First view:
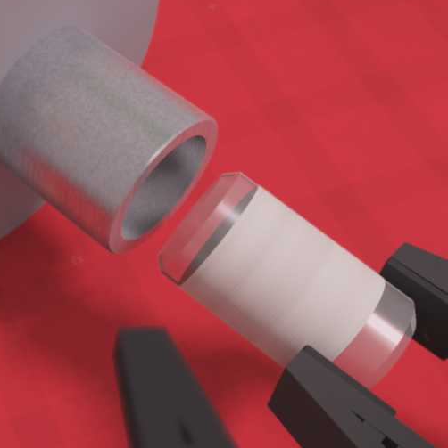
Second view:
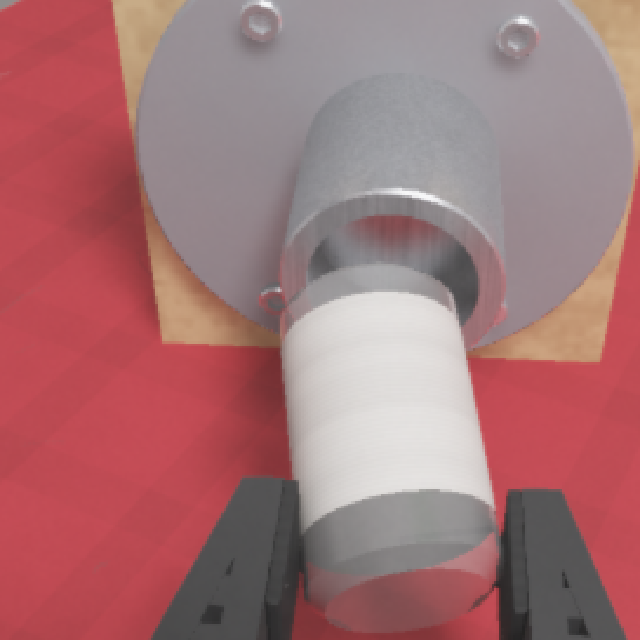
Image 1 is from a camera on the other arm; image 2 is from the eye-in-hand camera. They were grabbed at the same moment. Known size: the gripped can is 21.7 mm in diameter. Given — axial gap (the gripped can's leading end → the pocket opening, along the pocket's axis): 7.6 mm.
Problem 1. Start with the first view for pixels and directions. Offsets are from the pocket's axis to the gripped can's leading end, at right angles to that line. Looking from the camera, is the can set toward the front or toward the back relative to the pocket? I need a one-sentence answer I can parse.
It is set toward the front.

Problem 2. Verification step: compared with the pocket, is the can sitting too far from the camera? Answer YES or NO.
NO

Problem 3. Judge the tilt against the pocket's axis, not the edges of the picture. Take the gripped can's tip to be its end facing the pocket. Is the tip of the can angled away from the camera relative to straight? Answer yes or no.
no

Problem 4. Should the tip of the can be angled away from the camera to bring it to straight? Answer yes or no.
yes

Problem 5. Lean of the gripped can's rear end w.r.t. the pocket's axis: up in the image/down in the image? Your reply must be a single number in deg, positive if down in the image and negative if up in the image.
0

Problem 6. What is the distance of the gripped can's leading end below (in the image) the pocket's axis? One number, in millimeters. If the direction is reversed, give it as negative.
1

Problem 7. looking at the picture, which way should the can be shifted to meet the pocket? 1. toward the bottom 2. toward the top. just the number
2

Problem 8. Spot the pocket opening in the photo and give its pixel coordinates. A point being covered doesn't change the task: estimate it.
[164, 188]

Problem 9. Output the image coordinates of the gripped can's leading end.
[189, 215]

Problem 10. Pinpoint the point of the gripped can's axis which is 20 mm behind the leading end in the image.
[285, 287]

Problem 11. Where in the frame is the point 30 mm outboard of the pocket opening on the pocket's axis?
[305, 294]

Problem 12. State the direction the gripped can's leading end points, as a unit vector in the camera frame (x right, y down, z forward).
[-0.78, -0.61, 0.12]

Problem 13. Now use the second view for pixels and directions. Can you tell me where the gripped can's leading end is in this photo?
[366, 307]

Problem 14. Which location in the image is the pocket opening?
[392, 287]

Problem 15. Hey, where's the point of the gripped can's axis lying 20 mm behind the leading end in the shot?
[386, 447]

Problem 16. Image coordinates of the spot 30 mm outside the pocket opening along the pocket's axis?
[380, 452]

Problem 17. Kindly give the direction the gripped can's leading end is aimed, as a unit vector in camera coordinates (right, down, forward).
[-0.17, -0.83, 0.53]

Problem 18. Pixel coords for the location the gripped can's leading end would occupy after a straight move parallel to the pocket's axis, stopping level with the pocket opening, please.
[370, 270]

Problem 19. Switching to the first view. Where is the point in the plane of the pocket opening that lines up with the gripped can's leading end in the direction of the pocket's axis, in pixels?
[155, 189]
